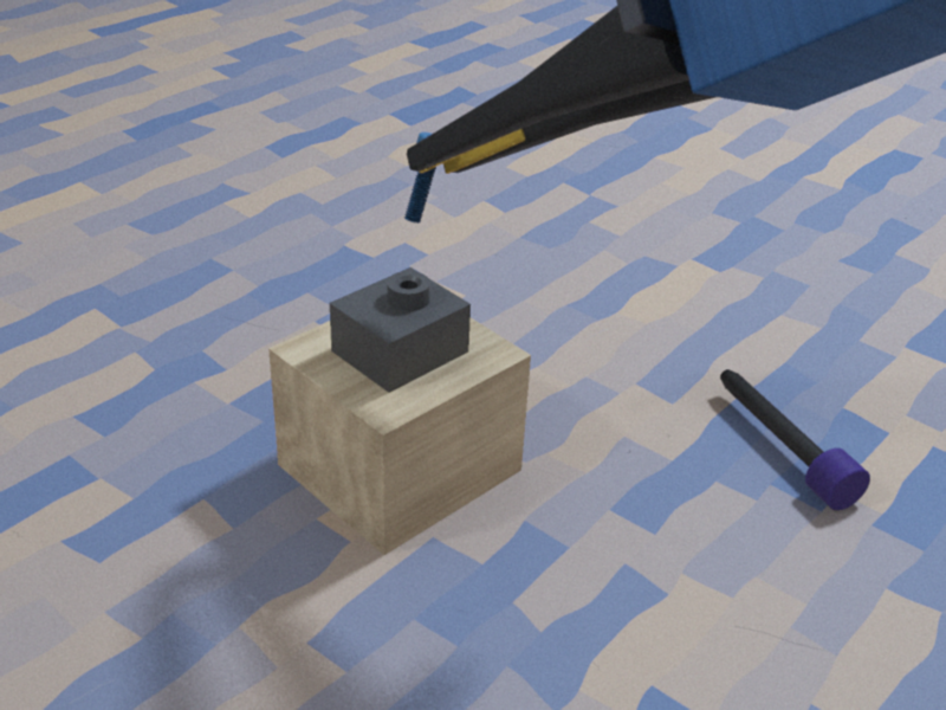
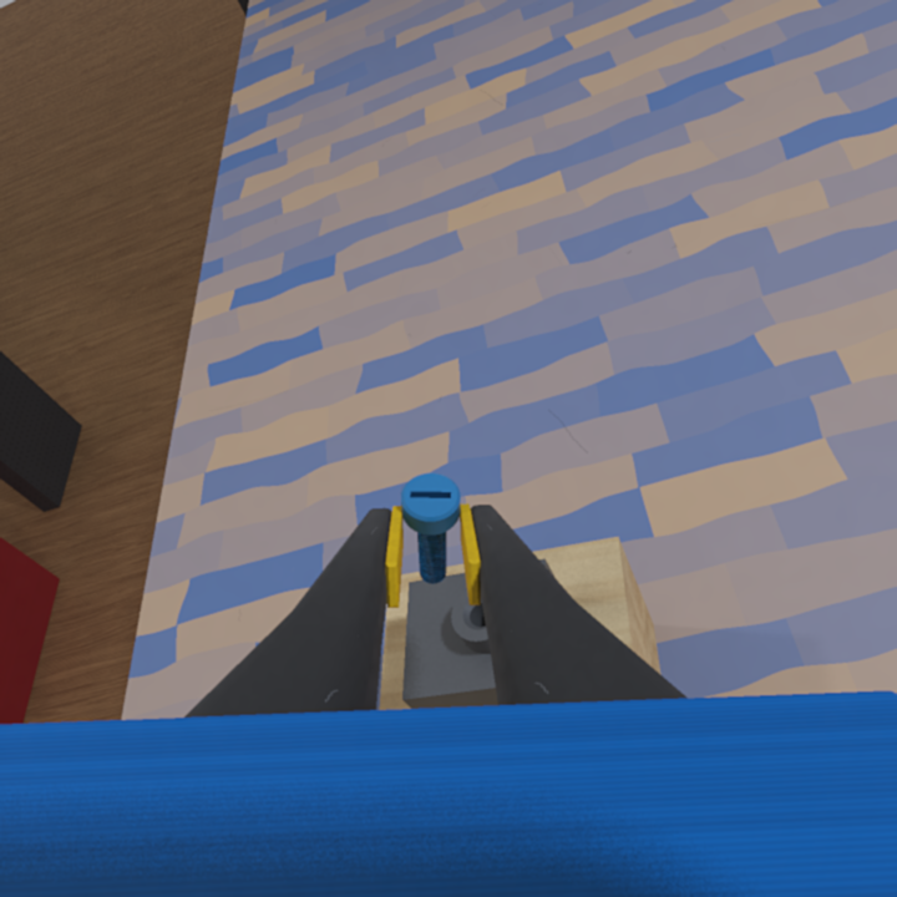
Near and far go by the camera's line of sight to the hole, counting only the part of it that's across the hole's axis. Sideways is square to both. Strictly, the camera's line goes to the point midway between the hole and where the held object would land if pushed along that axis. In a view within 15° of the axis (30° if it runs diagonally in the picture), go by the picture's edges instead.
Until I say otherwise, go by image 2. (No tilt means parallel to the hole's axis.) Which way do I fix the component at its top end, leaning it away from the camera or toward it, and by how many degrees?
Away from the camera, 11°
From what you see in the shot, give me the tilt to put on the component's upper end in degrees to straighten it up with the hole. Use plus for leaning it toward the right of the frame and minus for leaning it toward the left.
-17°
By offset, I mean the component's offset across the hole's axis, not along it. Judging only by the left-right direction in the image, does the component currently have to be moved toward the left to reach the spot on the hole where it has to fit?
No
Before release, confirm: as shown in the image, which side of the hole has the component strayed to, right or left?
Left
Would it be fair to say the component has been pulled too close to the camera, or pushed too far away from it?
pulled
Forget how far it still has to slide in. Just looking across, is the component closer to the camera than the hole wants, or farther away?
closer
